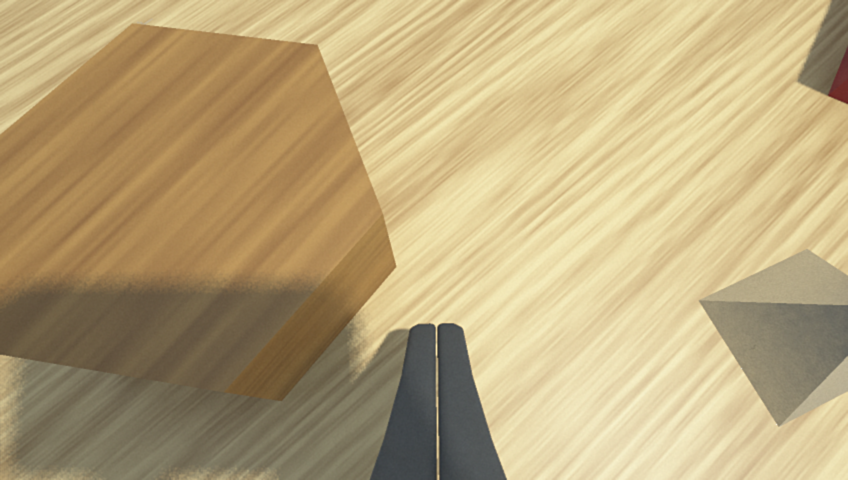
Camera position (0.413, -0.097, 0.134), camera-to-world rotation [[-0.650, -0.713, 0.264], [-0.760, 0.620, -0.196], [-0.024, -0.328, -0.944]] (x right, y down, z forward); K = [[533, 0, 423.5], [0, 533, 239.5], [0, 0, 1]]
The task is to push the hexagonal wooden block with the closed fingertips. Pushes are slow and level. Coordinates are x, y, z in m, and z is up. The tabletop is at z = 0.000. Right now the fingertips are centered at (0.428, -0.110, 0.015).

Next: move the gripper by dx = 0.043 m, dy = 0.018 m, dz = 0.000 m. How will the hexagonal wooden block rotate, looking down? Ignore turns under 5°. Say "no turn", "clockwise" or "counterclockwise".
no turn

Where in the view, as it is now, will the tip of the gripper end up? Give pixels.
(261, 242)

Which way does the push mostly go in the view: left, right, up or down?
left

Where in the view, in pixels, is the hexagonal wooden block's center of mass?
(209, 218)

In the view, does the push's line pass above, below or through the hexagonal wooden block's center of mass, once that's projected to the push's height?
Through it

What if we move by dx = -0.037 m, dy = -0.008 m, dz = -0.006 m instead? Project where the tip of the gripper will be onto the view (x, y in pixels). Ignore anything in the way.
(574, 440)

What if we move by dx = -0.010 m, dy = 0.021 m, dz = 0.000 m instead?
(393, 430)
